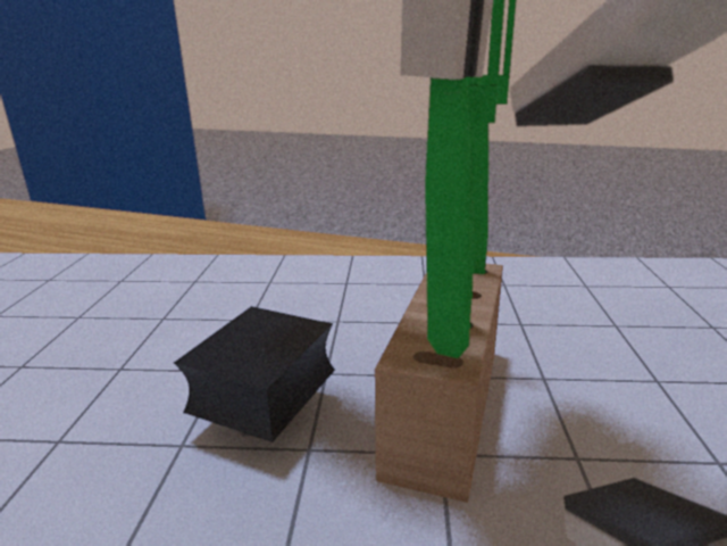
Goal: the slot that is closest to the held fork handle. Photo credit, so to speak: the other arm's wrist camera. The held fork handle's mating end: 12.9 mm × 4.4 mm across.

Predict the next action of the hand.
Swing the held fork handle's back end 3° right and 3° to the near side, pivoting on its lower end. Twist it 14° counterclockwise, as seen from its back end. Shift the held fork handle 0.28 cm left and 0.15 cm to the far side. Then guide it straight in.

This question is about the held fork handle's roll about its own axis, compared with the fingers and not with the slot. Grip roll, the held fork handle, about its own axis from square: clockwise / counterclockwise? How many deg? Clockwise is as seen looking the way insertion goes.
0°
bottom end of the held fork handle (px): [448, 353]
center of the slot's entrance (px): [438, 359]
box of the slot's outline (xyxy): [413, 351, 463, 368]
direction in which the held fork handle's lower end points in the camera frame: [0.06, 0.93, 0.36]
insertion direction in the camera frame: [0.02, 0.91, 0.40]
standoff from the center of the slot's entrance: 0.32 cm
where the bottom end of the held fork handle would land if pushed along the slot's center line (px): [447, 362]
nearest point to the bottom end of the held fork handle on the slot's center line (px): [438, 350]
